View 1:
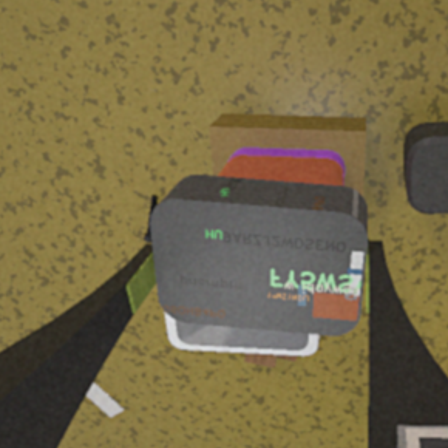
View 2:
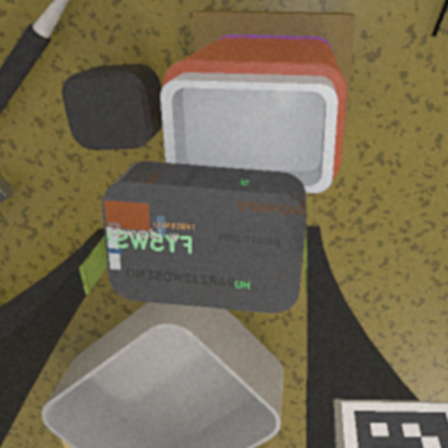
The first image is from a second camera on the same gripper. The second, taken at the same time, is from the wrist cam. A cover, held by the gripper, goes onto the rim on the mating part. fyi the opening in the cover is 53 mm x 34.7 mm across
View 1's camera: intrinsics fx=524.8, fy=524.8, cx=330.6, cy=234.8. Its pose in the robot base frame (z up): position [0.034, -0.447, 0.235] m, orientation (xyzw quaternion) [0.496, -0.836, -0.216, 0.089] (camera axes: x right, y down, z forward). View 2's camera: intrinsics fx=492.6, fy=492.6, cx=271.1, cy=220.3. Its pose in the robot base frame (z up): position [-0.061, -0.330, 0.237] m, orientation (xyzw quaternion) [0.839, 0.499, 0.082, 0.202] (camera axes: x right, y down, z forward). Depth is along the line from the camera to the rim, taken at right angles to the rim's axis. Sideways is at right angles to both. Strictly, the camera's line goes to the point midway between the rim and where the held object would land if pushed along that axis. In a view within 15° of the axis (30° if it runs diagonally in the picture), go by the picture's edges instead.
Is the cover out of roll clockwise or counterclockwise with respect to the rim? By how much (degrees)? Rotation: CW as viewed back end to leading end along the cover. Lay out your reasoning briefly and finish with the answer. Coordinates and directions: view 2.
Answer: Across its leading end, its midline runs from (126, 216) to (303, 230)
Matched to the rim, that would run from (127, 219) to (303, 227)
So it's rolled about 3° clockwise
Answer: clockwise, 3°
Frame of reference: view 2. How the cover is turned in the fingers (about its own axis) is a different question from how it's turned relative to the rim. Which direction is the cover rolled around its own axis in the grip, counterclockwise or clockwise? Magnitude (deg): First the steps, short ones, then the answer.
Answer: Across its leading end, its midline runs from (126, 216) to (303, 230)
Square in the fingers, that would run from (127, 224) to (303, 222)
So it's rolled about 6° clockwise
Answer: clockwise, 6°
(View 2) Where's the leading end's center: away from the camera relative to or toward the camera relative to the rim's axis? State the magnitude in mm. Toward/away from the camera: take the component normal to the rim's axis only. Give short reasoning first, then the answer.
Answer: View 2: leading end at (214, 223), rim at (248, 138)
View 1: leading end at (270, 239), rim at (240, 313)
Let g be the gap along the axis, d the offset away from view 2's camera, and s the offset to the right in view 2
s ≈ -0.2 mm
In view 2 it looks 29.0 mm out along the axis: 0.29 g + 0.96 d = 29.0
In view 1 it looks -23.4 mm out along the axis: 0.61 g - 0.79 d - 0.01 s = -23.4
Solving: g = 0.5 mm, d = 30.0 mm
Answer: away, 30.0 mm
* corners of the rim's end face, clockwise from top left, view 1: (157, 266), (317, 273), (317, 356), (170, 348)
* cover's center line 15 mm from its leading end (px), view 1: (260, 264)
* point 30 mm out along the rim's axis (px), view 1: (216, 376)
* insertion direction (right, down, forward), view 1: [0.07, -0.45, 0.89]
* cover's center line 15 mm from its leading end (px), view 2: (205, 245)
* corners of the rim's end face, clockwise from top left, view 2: (159, 79), (338, 84), (331, 193), (167, 187)
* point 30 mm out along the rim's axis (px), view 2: (235, 172)
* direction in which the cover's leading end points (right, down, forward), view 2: [0.06, -0.42, 0.90]
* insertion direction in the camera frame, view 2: [0.06, -0.42, 0.90]
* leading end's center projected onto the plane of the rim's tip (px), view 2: (214, 222)
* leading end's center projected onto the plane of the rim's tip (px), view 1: (270, 238)
